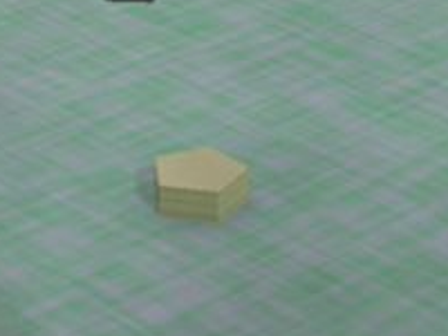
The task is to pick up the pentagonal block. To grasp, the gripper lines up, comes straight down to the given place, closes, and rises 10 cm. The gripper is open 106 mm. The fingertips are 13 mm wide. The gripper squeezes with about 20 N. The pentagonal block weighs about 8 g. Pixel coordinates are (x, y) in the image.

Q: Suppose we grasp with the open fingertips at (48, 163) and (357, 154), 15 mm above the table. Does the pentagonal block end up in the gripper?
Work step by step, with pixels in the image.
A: Way in: clear.
Between the pads: nothing. They close 3 mm short of it.
Answer: No.
